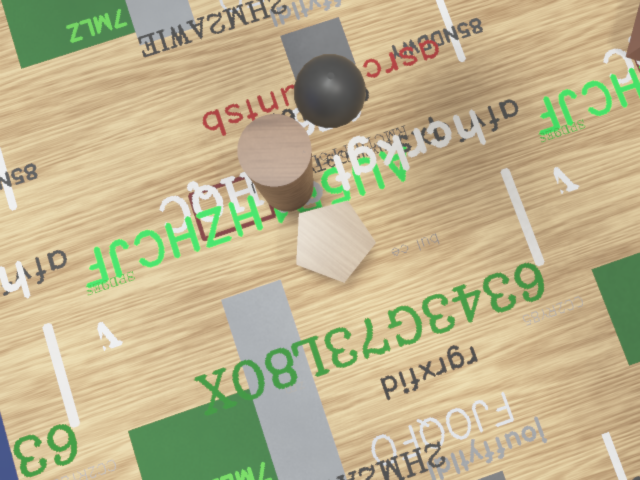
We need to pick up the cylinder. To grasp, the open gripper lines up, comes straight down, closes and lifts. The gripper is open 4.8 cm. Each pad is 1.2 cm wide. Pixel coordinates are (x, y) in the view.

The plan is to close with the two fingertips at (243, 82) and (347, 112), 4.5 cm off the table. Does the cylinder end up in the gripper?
No
